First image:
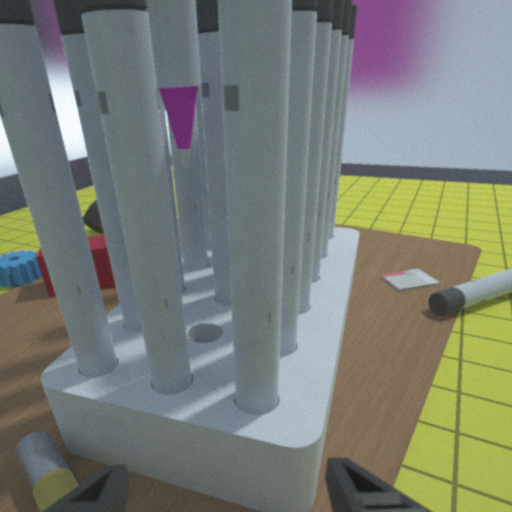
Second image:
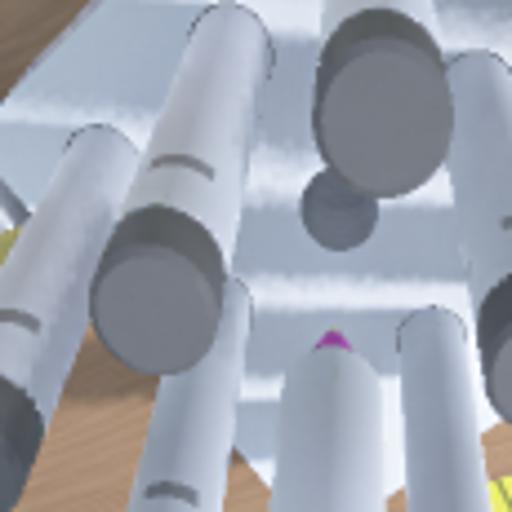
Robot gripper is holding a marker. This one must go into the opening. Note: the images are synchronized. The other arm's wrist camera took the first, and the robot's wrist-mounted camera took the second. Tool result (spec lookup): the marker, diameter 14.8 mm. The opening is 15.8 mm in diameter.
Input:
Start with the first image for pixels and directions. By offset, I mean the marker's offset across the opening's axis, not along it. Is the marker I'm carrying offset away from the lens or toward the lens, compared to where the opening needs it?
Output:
It's offset away from the lens.

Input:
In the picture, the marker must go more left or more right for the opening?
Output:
More right

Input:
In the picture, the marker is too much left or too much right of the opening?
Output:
Too much left
